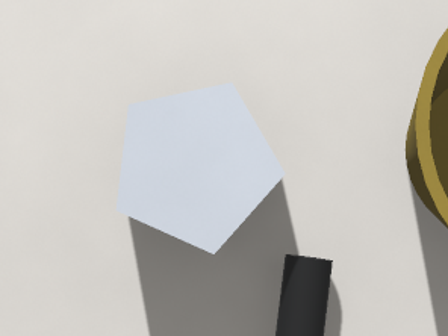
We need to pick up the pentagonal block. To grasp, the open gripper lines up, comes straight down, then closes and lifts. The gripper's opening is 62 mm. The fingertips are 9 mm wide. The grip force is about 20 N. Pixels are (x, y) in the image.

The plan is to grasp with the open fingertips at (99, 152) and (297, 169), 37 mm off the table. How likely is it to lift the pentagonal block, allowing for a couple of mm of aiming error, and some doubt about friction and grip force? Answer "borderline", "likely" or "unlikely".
unlikely
